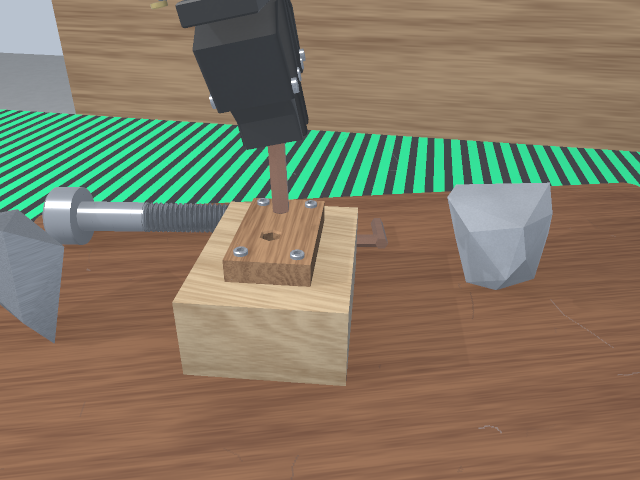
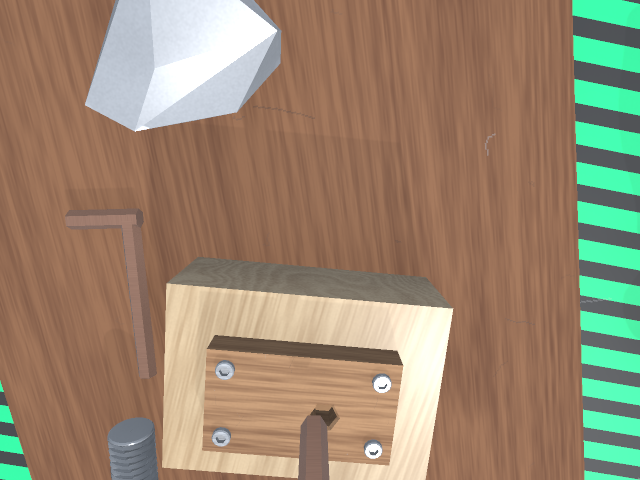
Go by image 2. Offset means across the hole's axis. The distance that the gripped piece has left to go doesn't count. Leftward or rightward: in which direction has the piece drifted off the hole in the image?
Leftward
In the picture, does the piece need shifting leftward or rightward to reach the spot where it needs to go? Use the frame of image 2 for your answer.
It needs shifting rightward.
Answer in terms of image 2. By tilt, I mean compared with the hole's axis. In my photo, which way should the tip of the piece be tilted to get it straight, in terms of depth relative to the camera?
Away from the camera
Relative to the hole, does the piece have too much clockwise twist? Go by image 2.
No.
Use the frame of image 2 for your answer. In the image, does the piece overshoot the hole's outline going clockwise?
No.
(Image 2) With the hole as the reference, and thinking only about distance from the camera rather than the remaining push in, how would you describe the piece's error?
Closer to the camera than the target
